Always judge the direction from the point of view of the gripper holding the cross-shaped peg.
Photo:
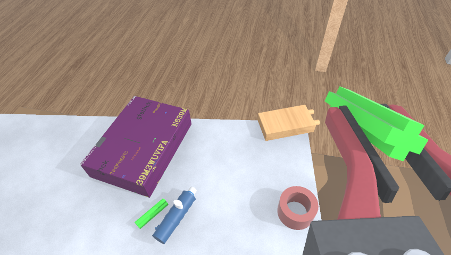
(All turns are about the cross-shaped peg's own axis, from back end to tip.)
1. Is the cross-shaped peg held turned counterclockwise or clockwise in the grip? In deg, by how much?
21° clockwise

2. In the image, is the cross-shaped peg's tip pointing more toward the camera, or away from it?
Away

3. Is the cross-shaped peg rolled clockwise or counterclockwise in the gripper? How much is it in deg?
21° clockwise
